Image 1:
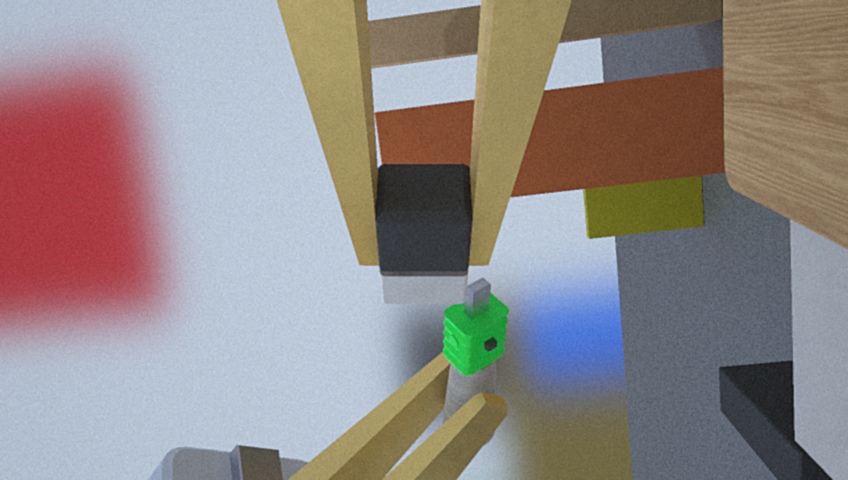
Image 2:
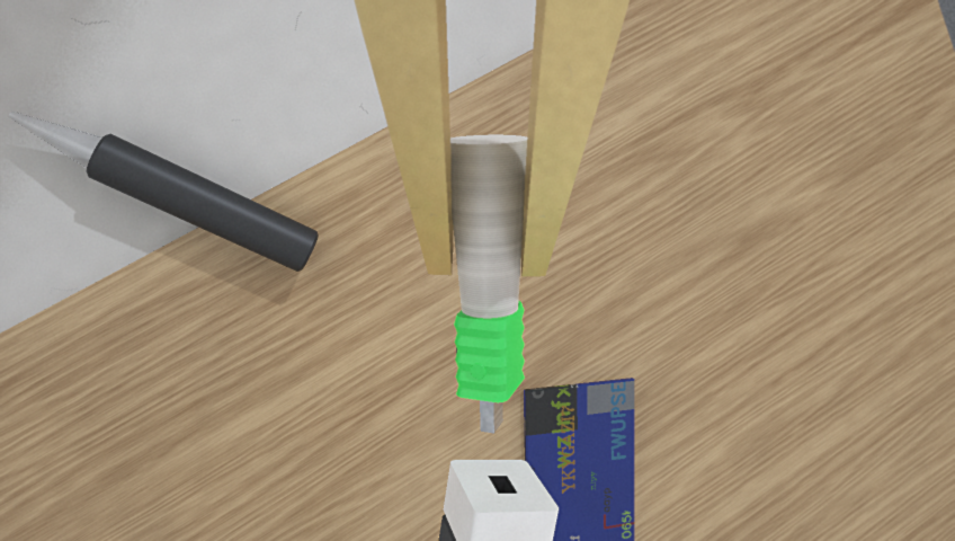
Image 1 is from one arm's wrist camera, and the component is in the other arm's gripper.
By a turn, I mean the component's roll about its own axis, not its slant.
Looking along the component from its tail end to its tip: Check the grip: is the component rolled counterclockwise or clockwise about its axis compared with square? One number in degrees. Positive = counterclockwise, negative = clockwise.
-19.6
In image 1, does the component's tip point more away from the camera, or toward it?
Toward
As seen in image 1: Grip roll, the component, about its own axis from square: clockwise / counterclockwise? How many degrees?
Counterclockwise, 19.6°
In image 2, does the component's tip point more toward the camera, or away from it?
Away
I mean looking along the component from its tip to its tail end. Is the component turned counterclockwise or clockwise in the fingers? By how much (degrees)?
Counterclockwise, 19.6°
